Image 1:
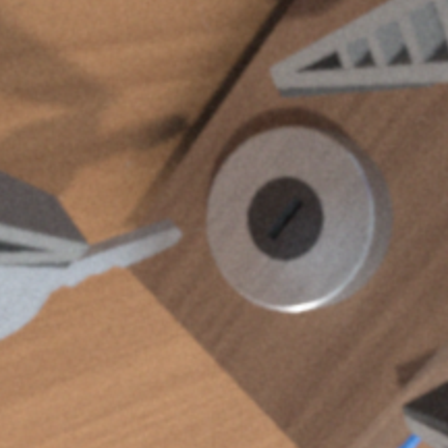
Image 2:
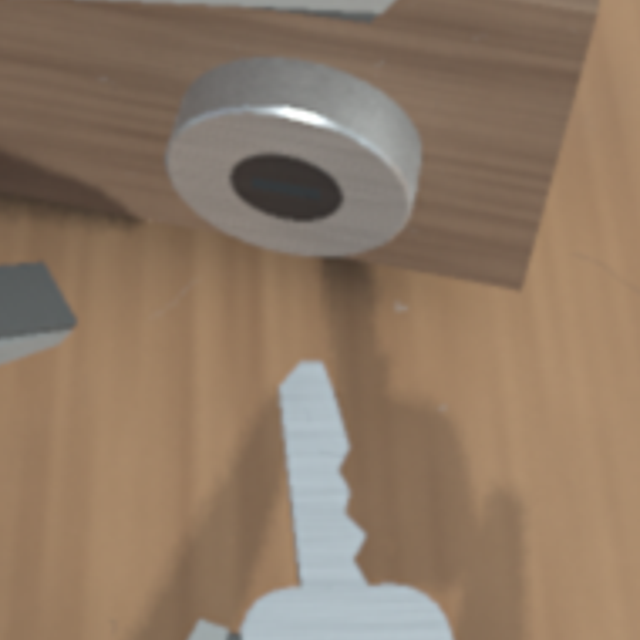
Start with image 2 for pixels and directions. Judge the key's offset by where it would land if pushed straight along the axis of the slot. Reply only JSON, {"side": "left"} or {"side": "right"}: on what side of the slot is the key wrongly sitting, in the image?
{"side": "right"}

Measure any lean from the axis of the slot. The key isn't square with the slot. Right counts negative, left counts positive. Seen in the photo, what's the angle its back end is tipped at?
-18°

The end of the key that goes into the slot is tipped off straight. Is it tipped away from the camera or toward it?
away

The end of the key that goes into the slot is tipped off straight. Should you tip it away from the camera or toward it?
toward

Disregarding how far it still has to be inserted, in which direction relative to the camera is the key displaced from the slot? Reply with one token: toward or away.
away

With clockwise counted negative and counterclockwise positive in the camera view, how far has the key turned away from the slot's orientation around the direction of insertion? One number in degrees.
-8°

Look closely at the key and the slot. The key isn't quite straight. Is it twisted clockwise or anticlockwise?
clockwise
